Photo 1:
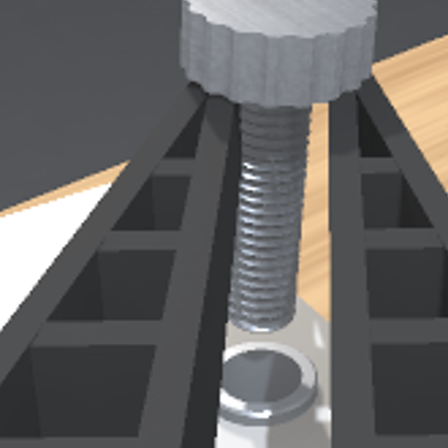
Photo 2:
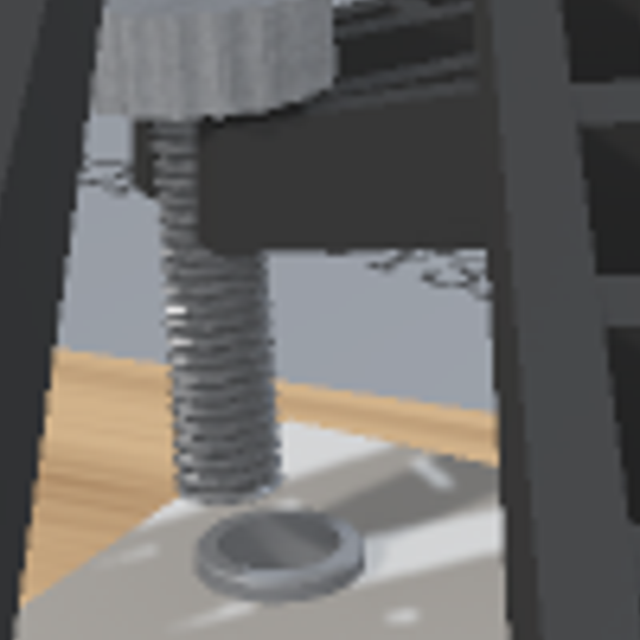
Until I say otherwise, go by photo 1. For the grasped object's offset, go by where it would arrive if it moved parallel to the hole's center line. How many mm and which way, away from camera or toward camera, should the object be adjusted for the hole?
5 mm toward the camera.
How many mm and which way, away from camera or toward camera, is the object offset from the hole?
5 mm away from the camera.
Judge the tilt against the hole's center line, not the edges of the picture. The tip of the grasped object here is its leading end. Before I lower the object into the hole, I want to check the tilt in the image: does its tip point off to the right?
No
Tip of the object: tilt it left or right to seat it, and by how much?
Right by 4°
